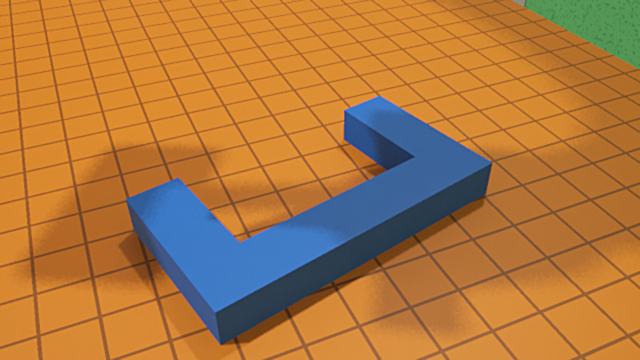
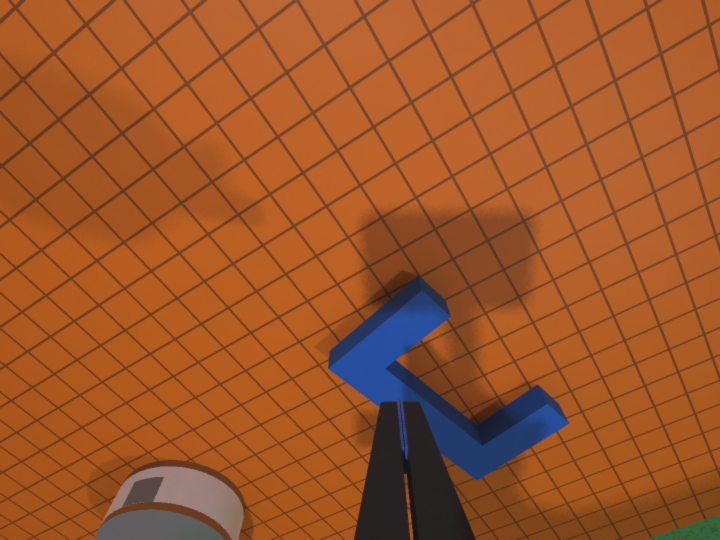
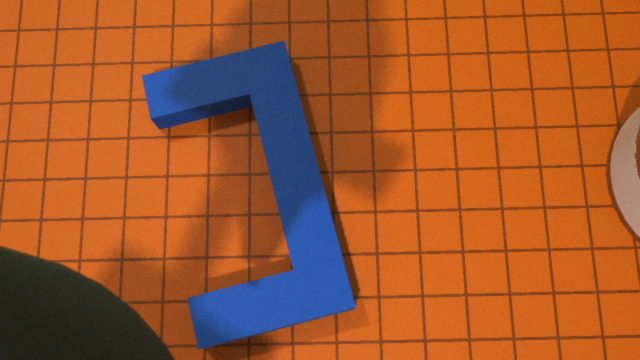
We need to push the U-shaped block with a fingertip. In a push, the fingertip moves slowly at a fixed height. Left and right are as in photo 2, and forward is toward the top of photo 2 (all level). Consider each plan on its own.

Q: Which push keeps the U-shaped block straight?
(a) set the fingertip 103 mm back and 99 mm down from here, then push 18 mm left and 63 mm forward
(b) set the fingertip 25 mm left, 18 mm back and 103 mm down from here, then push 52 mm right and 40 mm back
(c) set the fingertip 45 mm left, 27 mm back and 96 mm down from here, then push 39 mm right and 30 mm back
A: (c)

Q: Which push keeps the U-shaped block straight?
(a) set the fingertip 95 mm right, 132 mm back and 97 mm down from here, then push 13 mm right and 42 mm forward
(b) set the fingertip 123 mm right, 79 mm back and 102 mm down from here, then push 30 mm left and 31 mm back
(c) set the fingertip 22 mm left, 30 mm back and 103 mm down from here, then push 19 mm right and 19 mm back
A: (c)

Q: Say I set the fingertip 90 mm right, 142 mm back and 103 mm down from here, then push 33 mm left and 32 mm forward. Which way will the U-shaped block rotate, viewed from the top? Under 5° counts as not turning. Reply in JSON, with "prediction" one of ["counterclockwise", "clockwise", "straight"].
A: {"prediction": "straight"}

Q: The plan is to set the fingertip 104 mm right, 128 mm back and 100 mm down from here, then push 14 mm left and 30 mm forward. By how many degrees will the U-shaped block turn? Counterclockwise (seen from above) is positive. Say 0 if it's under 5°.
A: 10

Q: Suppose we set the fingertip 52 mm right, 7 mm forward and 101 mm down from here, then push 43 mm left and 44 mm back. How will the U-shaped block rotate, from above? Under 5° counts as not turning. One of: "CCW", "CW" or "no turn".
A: CCW

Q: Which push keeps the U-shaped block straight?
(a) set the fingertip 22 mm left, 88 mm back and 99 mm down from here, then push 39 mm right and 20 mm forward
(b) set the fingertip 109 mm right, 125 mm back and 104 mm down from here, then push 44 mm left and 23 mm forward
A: (b)

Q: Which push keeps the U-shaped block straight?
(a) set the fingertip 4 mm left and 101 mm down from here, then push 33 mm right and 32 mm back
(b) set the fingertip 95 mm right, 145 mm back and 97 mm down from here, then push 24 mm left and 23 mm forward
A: (b)
